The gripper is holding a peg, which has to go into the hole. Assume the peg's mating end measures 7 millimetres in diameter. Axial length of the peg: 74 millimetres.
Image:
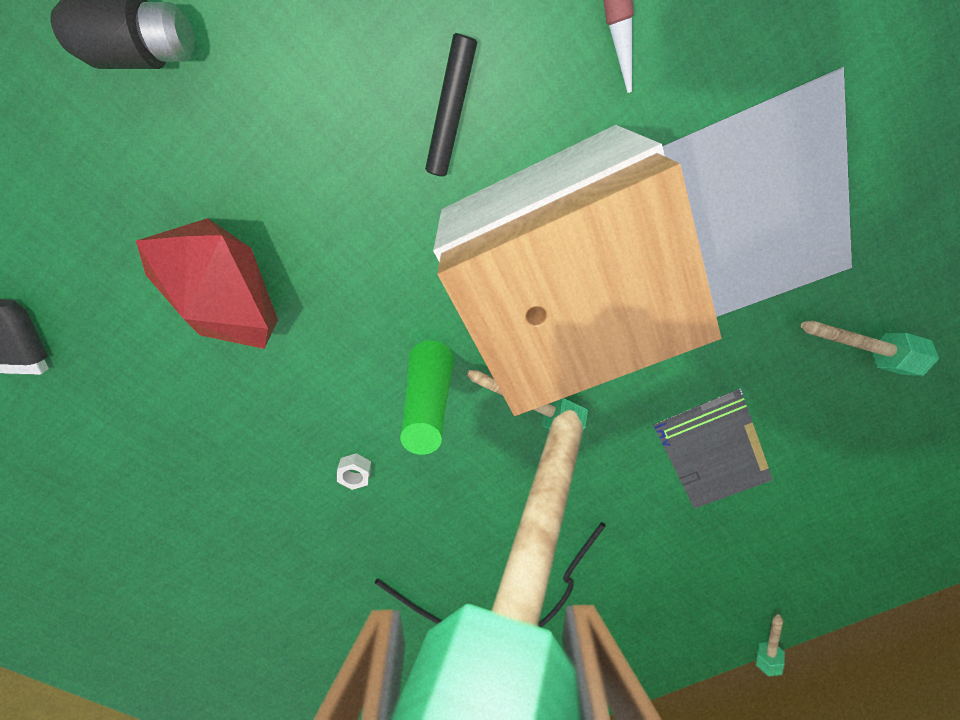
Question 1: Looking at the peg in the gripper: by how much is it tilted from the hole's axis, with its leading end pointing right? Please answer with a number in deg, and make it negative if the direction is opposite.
18.6

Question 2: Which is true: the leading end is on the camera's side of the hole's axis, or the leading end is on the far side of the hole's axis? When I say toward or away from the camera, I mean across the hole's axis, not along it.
Camera's side

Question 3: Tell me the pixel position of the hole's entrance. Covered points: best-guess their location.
[536, 316]

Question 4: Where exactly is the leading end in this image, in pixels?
[570, 416]

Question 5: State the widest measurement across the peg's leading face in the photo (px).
15 px

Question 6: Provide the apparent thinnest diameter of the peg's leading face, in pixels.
12 px

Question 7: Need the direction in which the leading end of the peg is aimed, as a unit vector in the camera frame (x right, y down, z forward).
[0.31, -0.51, 0.80]

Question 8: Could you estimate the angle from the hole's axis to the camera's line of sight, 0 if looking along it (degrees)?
27.1°

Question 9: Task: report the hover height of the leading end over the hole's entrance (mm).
65.2 mm

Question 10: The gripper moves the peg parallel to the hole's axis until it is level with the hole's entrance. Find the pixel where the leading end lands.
[537, 299]
